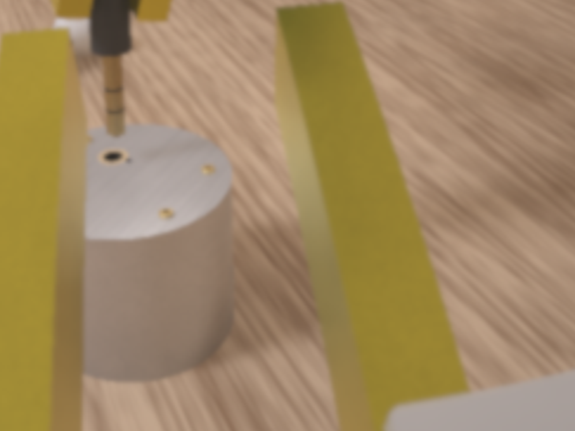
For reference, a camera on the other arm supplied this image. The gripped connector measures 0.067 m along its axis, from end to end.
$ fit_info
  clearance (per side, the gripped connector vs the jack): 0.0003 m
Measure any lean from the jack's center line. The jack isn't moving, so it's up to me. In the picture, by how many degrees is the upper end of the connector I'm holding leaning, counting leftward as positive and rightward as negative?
-2°
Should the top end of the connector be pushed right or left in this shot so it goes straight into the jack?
Left.
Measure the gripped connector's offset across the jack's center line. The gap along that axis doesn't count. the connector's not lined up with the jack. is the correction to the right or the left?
to the left
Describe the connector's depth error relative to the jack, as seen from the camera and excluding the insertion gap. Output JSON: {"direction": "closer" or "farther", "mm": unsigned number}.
{"direction": "closer", "mm": 4.0}
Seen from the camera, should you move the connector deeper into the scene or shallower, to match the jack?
Deeper
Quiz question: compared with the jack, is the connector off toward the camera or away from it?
Toward it
